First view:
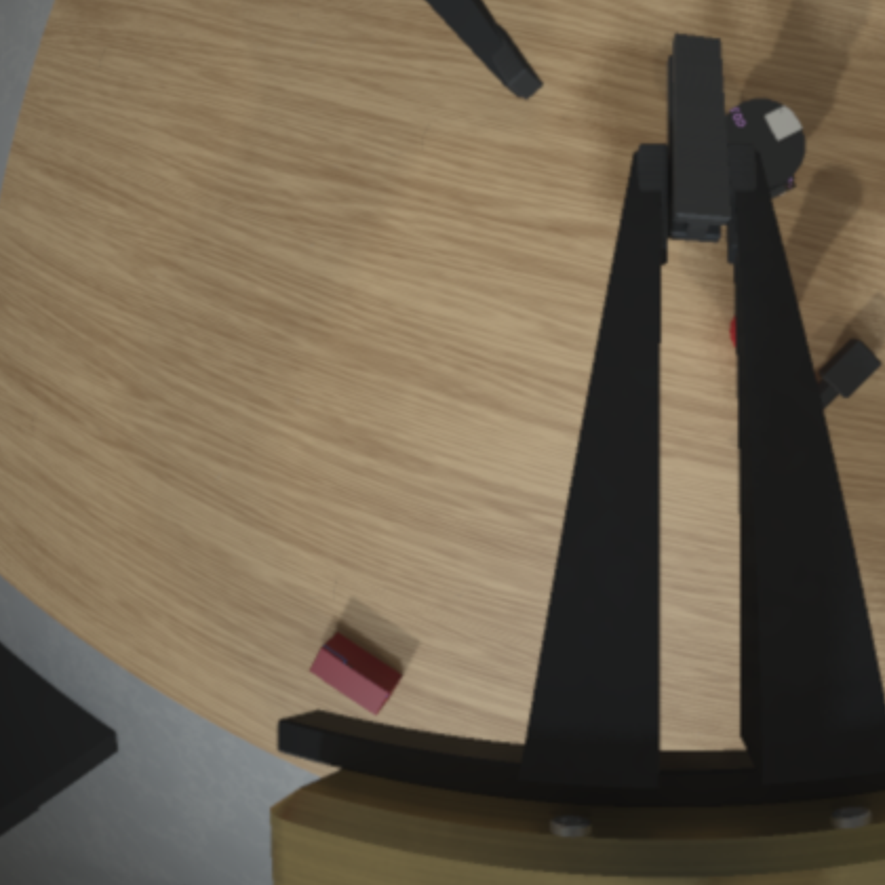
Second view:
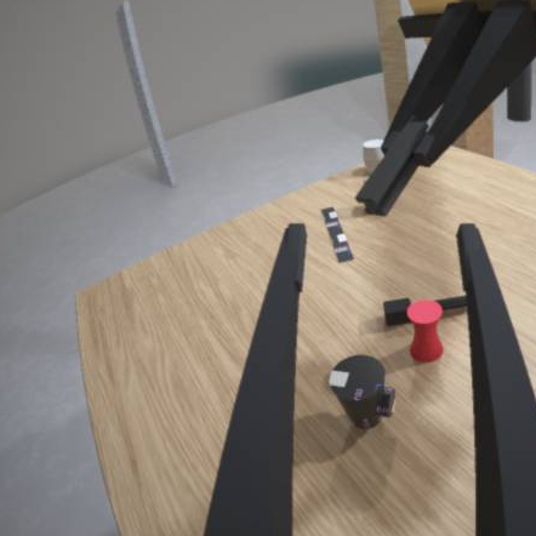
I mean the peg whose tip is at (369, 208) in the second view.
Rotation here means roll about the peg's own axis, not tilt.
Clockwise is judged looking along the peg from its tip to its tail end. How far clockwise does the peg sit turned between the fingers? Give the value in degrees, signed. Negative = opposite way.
-10
